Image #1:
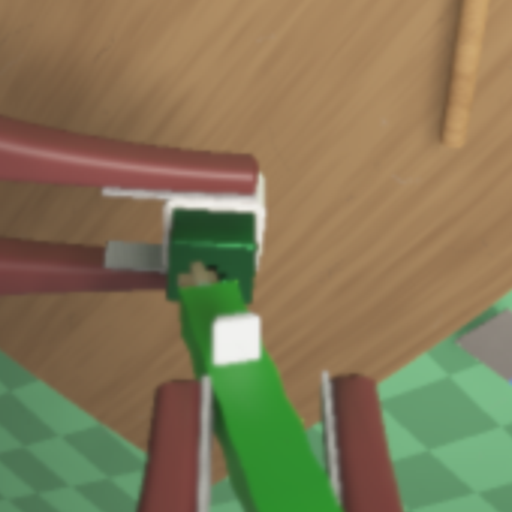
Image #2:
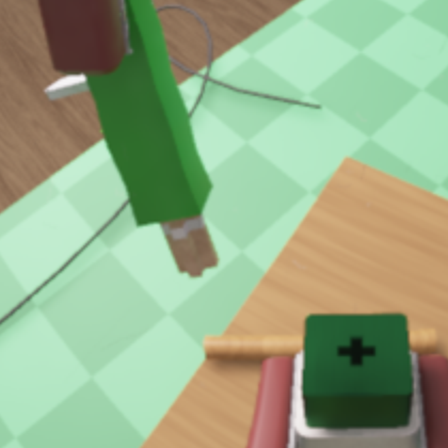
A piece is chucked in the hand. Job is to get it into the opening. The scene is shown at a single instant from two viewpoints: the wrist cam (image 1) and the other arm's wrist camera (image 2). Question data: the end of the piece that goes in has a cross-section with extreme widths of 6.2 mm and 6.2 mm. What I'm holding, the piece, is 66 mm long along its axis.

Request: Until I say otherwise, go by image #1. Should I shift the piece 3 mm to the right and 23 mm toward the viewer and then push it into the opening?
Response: No. That move goes the wrong way. Tilt the piece's back end 13° to the left and 14° away from the viewer, pivoting on its leading end. Turn it 3° clockwise, as seen from its back end. Shift the piece 3 mm to the right and 23 mm away from the viewer. Then push it straight in.
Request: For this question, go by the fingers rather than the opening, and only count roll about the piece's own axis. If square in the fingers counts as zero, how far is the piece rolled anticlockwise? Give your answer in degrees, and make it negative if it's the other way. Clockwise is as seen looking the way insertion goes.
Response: -1
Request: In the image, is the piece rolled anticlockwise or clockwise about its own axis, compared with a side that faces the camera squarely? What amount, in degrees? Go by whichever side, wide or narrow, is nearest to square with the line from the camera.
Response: Unclear from this view: somewhere between 44° clockwise and 9° clockwise. A closer look or another angle would help.
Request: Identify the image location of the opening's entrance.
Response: [211, 276]
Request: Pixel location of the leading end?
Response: [196, 276]
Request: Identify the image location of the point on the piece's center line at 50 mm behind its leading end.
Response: [271, 466]
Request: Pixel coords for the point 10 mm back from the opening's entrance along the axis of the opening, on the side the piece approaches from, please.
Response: [209, 310]
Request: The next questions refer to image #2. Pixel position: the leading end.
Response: [199, 267]
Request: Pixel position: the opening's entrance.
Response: [356, 351]
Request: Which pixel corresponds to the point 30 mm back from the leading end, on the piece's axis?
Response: [131, 76]
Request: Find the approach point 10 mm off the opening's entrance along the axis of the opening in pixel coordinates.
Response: [356, 313]
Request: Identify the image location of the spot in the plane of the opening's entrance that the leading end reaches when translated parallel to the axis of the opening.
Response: [221, 362]
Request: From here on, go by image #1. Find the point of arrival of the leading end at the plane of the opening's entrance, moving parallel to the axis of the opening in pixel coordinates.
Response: [200, 193]
